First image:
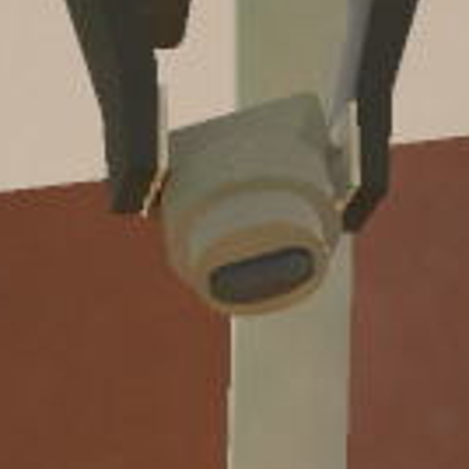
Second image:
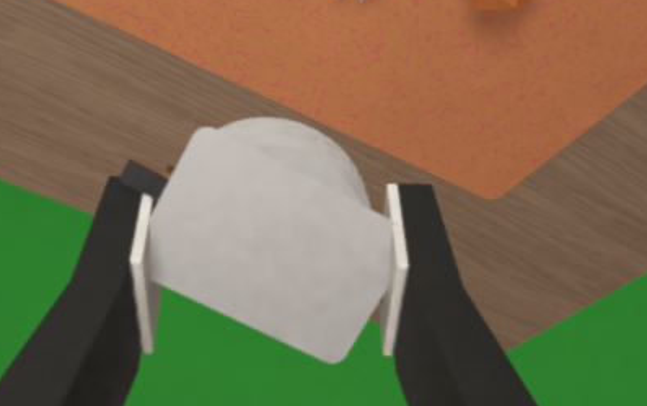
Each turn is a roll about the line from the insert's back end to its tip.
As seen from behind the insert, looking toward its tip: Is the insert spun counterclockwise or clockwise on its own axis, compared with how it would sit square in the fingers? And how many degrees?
Clockwise, 26.6 degrees
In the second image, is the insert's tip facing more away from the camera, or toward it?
Away
